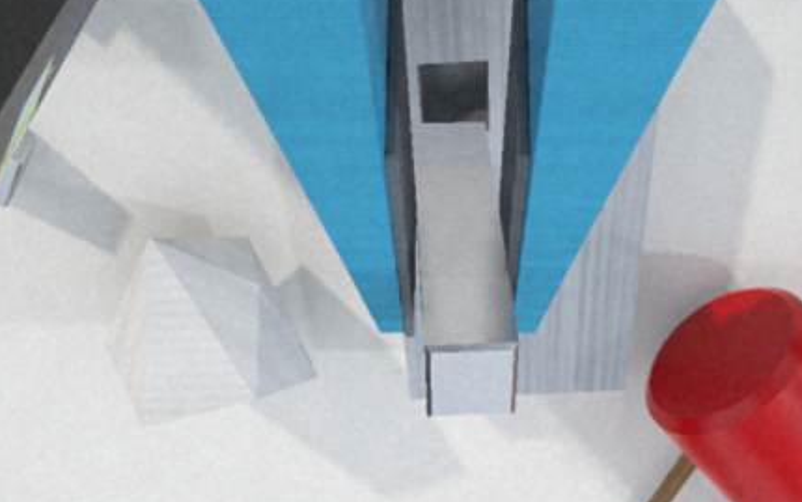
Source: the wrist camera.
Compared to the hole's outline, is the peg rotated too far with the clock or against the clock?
with
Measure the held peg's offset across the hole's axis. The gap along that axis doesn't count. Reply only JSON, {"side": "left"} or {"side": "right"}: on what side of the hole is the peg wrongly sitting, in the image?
{"side": "left"}
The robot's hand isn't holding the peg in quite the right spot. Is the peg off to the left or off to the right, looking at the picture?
It's off to the left.
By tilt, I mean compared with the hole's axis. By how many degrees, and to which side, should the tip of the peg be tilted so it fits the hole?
2° to the right
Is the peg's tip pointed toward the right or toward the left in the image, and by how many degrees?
Toward the left, 2°
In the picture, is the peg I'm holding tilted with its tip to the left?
Yes
